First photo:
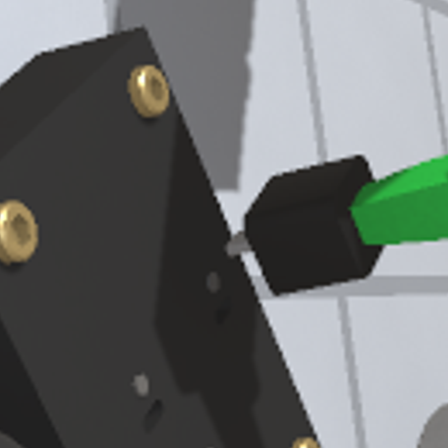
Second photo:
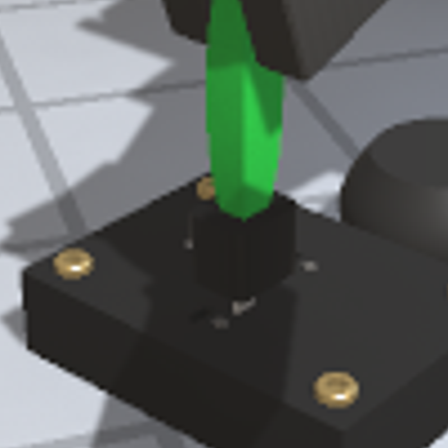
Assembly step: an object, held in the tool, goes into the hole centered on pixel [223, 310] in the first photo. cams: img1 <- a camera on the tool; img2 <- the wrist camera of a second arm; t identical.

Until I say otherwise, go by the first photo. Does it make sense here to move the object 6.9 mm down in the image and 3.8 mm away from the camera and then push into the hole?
No. Swing the object's rear end 2.1° down in the image, pivoting on its tip. Then make that move, and push it straight in.
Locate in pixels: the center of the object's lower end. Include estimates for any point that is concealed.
(233, 244)
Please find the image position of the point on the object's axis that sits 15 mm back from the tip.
(359, 216)
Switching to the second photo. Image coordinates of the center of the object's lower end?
(243, 305)
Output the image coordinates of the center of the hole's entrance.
(200, 315)
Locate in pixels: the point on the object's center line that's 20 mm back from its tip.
(244, 176)
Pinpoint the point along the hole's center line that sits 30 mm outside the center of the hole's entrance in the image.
(193, 119)
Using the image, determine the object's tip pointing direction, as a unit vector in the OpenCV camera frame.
[-0.03, 0.86, 0.52]
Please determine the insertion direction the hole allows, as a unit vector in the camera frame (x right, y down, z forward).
[-0.01, 0.87, 0.49]
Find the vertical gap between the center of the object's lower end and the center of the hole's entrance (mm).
4.6
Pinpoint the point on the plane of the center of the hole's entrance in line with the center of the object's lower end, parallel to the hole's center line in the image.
(244, 334)
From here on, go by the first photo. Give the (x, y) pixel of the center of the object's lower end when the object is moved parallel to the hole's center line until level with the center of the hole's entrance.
(196, 250)
